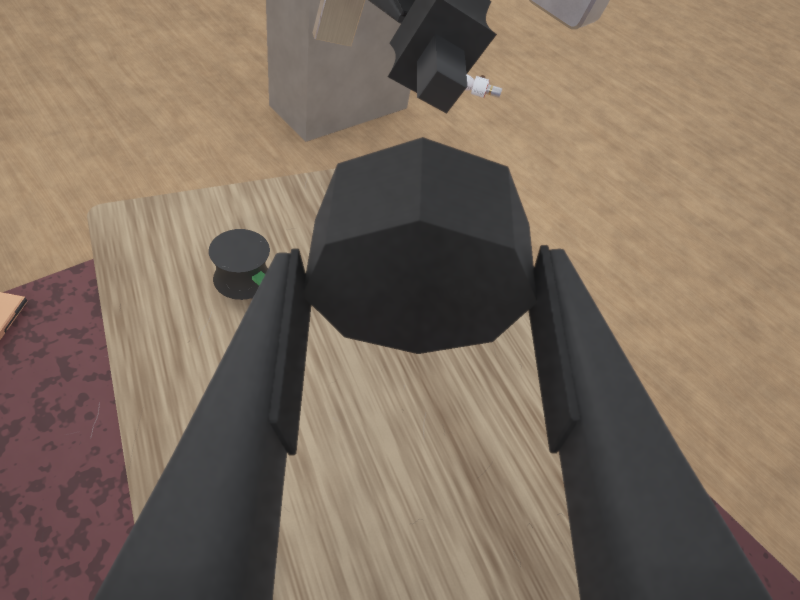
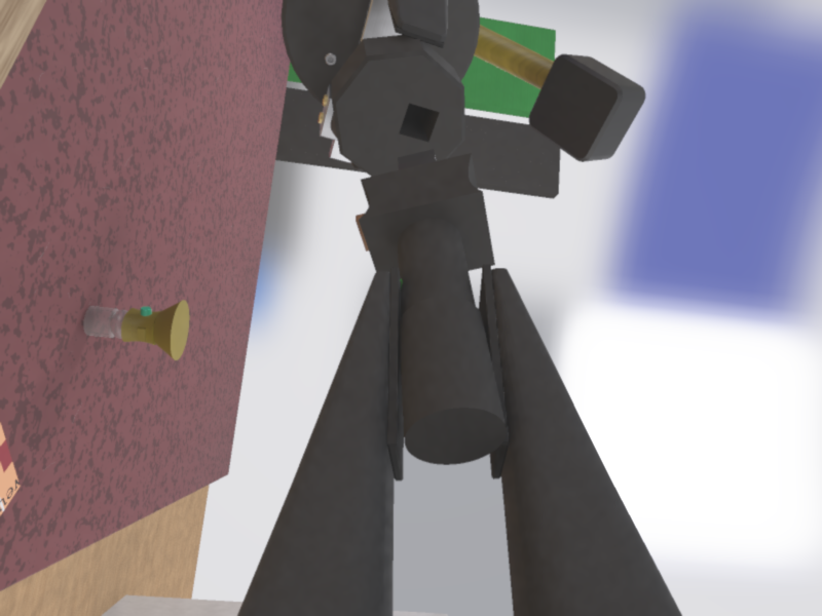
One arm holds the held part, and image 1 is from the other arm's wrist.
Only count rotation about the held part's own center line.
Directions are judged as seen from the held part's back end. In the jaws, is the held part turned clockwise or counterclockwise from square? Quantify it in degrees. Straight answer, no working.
Counterclockwise, 11°
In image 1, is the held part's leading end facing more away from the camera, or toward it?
Toward
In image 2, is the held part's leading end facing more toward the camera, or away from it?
Away
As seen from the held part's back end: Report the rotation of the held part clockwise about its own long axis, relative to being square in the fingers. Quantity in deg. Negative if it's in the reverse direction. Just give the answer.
-11
